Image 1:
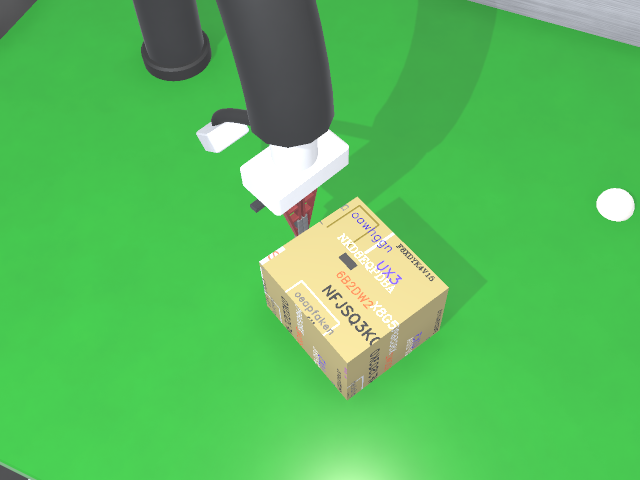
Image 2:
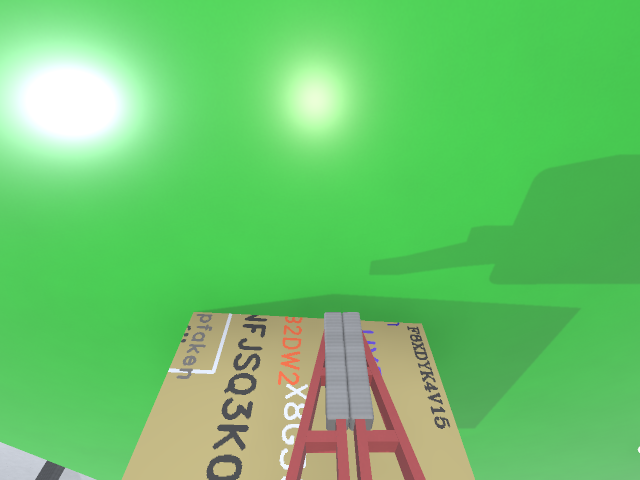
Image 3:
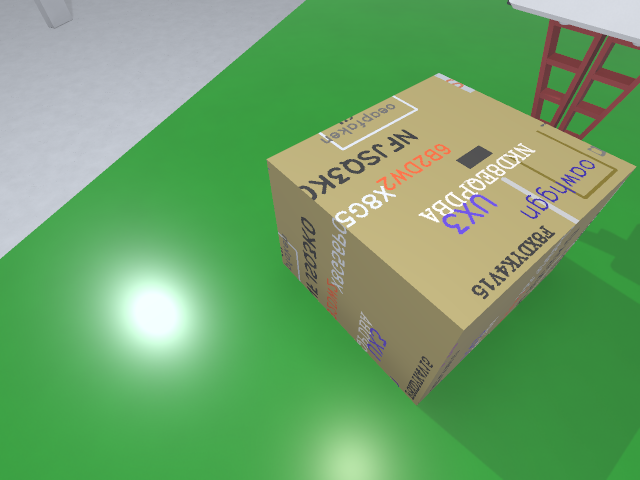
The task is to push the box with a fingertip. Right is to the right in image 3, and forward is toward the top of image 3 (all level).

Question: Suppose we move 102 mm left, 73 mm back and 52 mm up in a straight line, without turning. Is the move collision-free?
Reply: No.
